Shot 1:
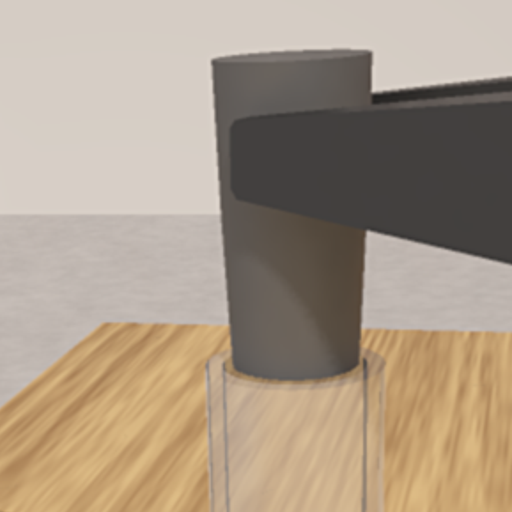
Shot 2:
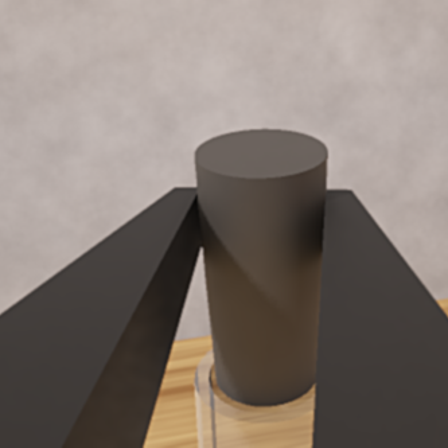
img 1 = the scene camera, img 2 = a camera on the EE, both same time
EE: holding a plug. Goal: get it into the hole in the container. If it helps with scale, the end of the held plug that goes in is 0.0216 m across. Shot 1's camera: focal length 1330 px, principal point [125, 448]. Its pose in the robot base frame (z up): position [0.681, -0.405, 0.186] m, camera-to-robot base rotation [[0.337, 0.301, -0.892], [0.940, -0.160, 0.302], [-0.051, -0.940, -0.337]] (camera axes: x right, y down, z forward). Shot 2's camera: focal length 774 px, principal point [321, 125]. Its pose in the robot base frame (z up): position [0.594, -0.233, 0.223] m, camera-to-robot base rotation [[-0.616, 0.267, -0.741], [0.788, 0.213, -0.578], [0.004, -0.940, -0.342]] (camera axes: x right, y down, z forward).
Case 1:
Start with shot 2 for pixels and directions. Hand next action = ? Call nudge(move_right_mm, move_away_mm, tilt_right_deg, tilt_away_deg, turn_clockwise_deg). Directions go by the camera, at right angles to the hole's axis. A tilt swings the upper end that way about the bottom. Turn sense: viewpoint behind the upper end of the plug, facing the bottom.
nudge(0.0, 0.2, 0, 0, 0)
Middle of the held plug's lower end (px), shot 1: [295, 362]
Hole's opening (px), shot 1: [294, 363]
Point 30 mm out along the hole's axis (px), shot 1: [292, 166]
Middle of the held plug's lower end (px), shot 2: [267, 372]
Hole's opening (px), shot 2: [267, 372]
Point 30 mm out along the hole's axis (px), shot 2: [263, 232]
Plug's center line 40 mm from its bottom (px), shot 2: [262, 180]
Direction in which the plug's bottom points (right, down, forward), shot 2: [0.00, 0.94, 0.34]
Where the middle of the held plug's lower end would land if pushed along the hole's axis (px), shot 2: [267, 373]
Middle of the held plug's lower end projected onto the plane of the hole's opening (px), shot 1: [295, 363]
